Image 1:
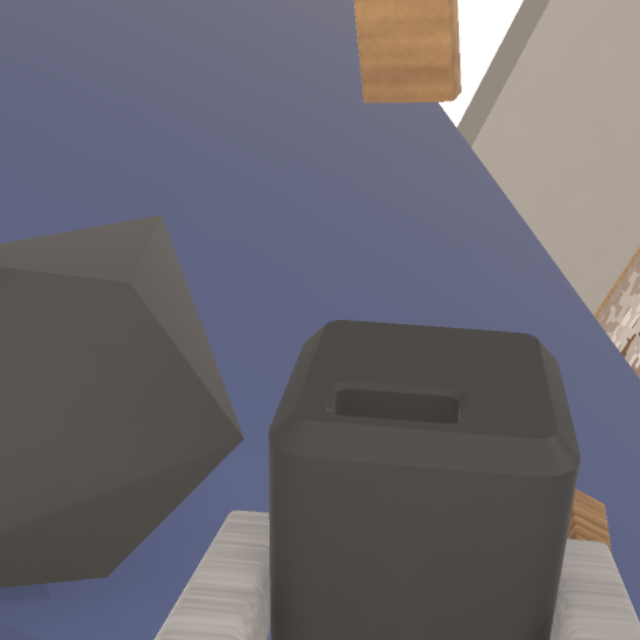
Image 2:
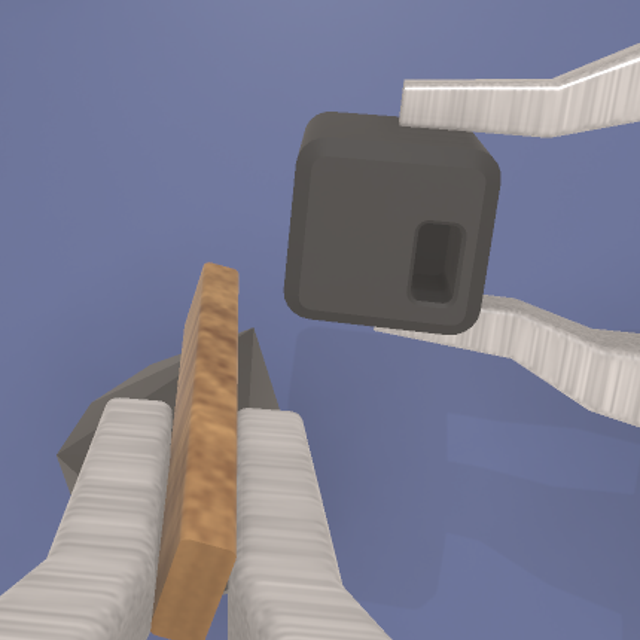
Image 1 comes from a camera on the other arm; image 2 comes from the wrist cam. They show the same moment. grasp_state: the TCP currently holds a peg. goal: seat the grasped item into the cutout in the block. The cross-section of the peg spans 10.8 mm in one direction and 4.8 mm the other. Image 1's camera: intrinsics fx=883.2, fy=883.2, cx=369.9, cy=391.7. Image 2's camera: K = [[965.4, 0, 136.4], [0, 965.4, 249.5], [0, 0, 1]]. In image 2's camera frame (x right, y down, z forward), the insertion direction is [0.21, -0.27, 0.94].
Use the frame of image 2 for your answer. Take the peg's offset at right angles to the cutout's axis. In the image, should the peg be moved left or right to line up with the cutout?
Right
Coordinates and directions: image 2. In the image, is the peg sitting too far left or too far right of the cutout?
Left
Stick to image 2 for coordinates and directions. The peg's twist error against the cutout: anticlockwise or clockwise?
The twist error is clockwise.
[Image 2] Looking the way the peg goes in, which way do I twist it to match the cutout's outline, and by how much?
Counterclockwise, 13°
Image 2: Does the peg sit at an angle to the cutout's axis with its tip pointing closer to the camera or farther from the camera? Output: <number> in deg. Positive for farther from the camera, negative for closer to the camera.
-8
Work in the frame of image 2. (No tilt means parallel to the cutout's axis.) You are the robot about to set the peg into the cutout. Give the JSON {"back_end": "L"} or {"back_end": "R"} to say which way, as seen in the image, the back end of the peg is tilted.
{"back_end": "R"}
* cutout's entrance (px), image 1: x=396, y=401
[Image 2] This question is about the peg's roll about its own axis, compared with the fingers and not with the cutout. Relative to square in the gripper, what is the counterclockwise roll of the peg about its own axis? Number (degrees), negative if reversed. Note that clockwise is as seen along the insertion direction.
-13
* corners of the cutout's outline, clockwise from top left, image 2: x=420, y=223, x=463, y=227, x=452, y=305, x=409, y=300
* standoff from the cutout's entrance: 23.8 mm
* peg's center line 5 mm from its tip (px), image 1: x=409, y=51
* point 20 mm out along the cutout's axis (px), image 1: x=409, y=194
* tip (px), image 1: x=412, y=96
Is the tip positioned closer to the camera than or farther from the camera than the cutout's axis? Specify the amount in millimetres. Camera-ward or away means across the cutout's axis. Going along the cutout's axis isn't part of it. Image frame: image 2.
closer, 0.1 mm
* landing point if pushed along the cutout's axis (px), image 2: x=231, y=252
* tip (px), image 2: x=211, y=300
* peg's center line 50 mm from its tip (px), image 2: x=194, y=560
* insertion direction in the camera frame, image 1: [-0.04, 0.89, 0.45]
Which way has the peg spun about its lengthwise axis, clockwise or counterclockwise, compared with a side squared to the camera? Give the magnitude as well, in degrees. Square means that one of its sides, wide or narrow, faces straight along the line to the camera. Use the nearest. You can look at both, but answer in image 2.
clockwise, 13 degrees
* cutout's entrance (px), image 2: x=436, y=264
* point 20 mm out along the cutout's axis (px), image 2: x=449, y=308
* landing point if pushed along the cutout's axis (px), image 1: x=401, y=291
